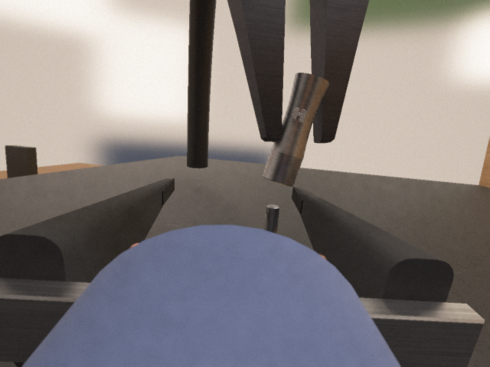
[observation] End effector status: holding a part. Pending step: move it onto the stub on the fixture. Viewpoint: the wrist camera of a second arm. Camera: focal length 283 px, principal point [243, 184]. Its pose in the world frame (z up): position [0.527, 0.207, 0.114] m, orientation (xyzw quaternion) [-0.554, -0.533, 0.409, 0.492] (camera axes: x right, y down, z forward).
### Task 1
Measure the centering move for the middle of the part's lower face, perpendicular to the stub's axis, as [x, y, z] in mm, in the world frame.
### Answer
[-2.4, -0.5, 0.0]
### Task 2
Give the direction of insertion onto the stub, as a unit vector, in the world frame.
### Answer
[0.00, 0.00, -1.00]
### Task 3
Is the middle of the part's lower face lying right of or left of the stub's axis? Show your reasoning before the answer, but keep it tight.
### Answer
Leading end at [277, 181], stub at [273, 206]
Gap along the axis ≈ 12.7 mm
Pushed straight on, it lands at [275, 207]
Its miss has a component of 2.2 px right
Scale that way ≈ 2.09 px/mm
Offset = 2.2 / 2.09 = 1.1 mm
=> Right
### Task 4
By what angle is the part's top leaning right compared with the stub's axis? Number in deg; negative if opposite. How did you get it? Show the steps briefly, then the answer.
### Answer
Leading end at [277, 181]
30 mm back along its center line: [298, 118]
If it were straight, that would be at [284, 115]
The difference has a component of 15.1 px right
At about 2.24 px/mm, that's 15.1 / 2.24 = 6.7 mm
Its top leans asin(6.7 / 30) = 13° that way, so its leading end points left
=> 13
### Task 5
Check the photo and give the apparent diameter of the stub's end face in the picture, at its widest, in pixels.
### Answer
13 px
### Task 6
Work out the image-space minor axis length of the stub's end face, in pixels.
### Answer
3 px
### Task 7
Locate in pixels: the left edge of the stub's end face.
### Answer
[266, 205]
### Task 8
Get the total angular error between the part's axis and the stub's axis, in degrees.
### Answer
13 degrees
